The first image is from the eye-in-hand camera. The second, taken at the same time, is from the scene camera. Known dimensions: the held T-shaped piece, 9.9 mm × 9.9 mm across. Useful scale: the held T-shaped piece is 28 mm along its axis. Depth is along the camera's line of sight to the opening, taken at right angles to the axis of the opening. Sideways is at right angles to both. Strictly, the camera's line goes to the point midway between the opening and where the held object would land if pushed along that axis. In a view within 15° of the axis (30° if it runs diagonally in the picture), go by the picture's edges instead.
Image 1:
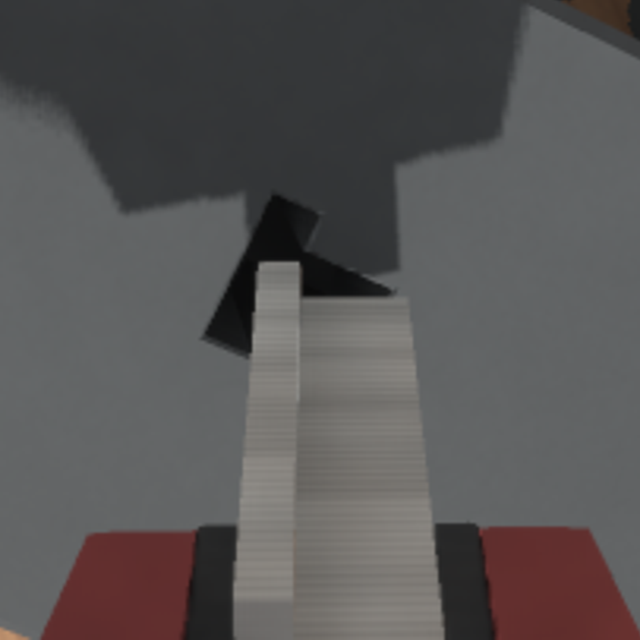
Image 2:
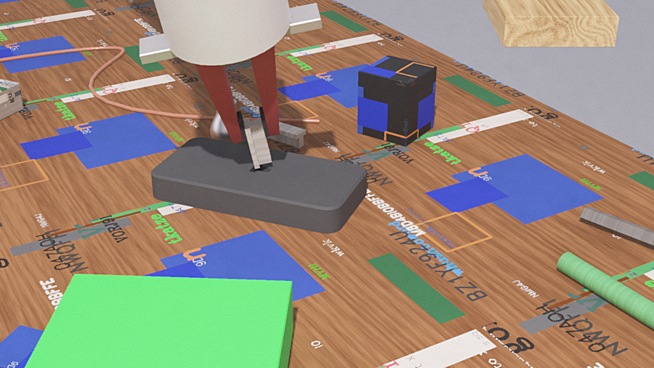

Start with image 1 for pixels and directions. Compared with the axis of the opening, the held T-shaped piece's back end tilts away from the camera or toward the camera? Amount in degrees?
8.9° away

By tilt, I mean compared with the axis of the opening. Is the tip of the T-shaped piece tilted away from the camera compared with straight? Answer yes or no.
no

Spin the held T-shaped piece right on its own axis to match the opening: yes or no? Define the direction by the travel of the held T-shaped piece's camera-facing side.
yes

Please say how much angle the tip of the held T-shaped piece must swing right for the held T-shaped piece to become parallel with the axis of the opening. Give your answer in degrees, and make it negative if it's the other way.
-14.8

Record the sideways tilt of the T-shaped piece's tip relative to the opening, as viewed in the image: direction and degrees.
Right, 14.8°

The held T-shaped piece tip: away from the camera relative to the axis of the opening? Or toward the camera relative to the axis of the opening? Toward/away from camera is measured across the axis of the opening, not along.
away
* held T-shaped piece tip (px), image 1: (334,326)
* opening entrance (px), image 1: (308,295)
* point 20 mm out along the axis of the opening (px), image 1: (367,416)
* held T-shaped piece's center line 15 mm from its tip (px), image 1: (336,484)
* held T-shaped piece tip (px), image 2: (262,161)
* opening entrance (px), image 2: (261,168)
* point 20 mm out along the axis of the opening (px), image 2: (260,136)
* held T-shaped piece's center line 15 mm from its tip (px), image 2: (257,141)
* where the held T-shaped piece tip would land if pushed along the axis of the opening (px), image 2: (263,168)
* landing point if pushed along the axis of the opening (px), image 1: (321,301)

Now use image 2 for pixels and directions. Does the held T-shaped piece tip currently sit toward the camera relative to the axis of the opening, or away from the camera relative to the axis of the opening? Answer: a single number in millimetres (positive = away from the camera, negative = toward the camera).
-0.5

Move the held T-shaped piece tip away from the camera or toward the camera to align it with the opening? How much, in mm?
0.5 mm away
